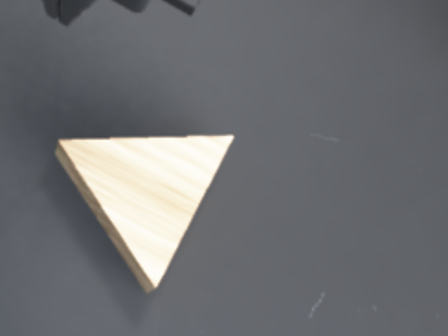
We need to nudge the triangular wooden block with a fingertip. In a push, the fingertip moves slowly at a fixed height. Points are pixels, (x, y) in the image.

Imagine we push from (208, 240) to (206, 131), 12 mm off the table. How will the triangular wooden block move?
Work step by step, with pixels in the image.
In the image, it goes mostly up.
The center of mass is at (144, 192).
The push's line passes right of the center of mass.
Pushing up, right of the center of mass, turns it counterclockwise.
Answer: It slides, and turns counterclockwise by about 20° (seen from above).
